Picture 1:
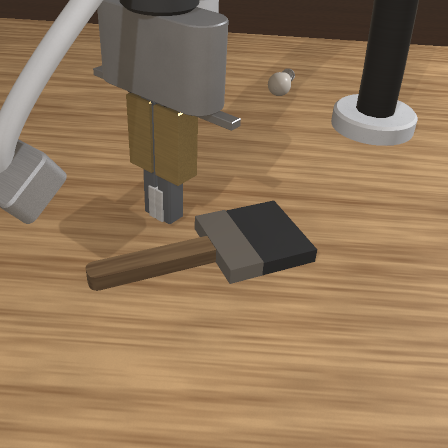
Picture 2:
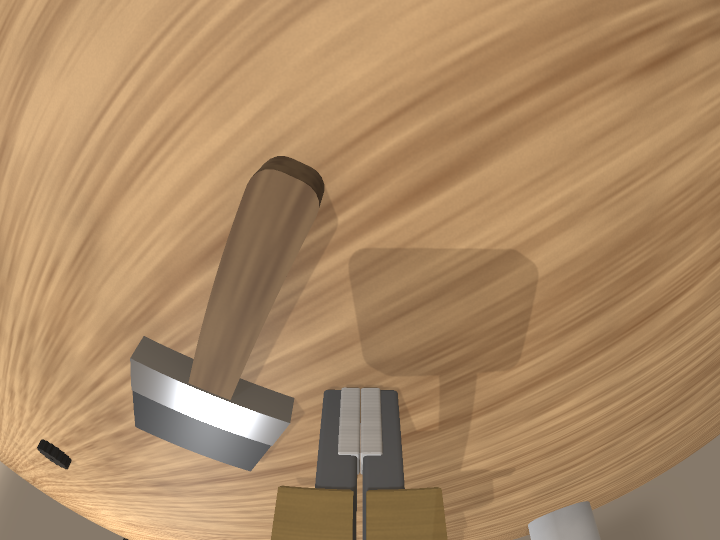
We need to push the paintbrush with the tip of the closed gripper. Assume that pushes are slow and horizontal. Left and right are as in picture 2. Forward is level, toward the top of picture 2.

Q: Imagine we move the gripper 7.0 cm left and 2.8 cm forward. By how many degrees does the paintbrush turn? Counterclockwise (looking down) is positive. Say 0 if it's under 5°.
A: 30

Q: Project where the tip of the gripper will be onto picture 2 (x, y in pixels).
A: [177, 346]

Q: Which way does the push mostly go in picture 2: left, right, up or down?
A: left

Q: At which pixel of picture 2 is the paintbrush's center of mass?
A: [209, 392]

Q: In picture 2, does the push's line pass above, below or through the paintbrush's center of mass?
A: Above it
